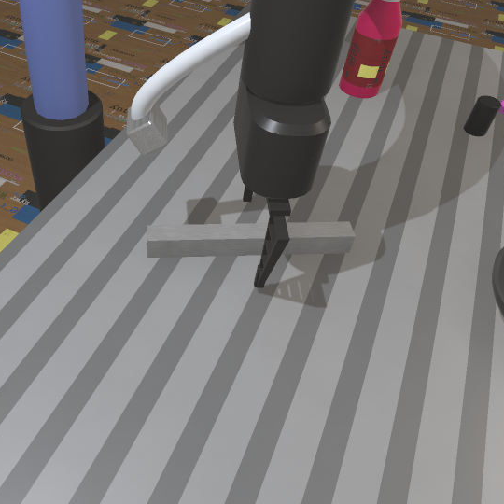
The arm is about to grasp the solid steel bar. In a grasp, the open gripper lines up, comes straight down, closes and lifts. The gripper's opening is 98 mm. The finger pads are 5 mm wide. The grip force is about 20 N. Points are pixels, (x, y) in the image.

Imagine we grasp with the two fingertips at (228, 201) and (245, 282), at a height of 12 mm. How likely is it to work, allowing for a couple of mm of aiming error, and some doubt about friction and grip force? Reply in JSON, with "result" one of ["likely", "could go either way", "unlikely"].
{"result": "likely"}
